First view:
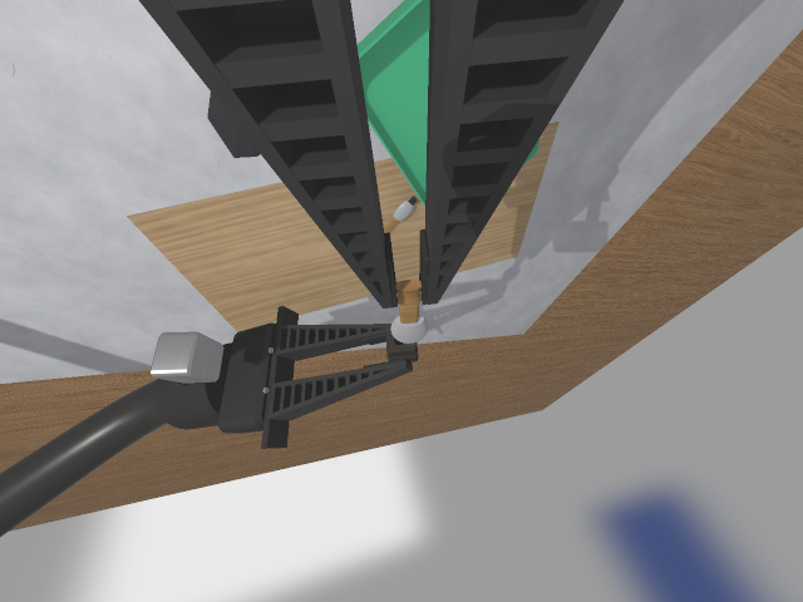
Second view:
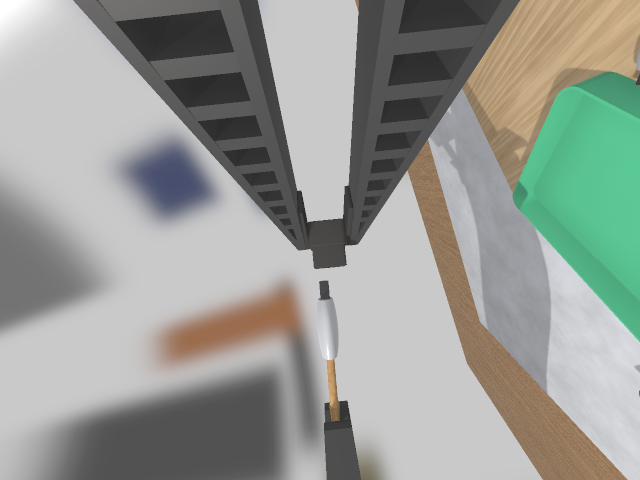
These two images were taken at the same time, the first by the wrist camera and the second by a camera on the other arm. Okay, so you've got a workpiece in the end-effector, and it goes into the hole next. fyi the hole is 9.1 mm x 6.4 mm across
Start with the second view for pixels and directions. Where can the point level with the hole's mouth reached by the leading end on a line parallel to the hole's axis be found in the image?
[322, 268]

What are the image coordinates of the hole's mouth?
[330, 267]

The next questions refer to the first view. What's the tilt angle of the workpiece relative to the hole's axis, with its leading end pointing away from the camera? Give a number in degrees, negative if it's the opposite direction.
+1

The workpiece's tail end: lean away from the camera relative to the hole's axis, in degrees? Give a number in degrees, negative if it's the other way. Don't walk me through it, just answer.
-1

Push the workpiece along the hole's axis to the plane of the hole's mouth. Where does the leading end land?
[410, 345]

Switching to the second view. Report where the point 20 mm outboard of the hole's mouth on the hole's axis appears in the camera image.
[333, 304]

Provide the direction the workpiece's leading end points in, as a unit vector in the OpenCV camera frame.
[-0.08, -0.99, 0.13]

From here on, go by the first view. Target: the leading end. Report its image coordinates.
[409, 341]

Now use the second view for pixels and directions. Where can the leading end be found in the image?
[323, 280]

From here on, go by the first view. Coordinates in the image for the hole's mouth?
[400, 340]

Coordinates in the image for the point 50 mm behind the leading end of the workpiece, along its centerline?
[409, 312]

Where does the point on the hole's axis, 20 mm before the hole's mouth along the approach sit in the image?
[398, 330]

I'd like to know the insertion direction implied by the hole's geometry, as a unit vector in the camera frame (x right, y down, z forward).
[0.06, 0.44, 0.90]

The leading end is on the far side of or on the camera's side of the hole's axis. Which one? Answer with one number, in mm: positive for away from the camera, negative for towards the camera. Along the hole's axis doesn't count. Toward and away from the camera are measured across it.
-4.7

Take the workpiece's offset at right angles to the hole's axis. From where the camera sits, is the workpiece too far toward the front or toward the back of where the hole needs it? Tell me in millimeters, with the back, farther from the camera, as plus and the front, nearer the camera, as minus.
-4.7 mm

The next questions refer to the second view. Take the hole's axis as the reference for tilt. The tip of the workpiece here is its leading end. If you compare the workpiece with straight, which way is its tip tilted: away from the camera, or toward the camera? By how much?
Toward the camera, 2 degrees

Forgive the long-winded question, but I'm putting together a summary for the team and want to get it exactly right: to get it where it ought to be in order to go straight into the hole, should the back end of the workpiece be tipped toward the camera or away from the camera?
Toward
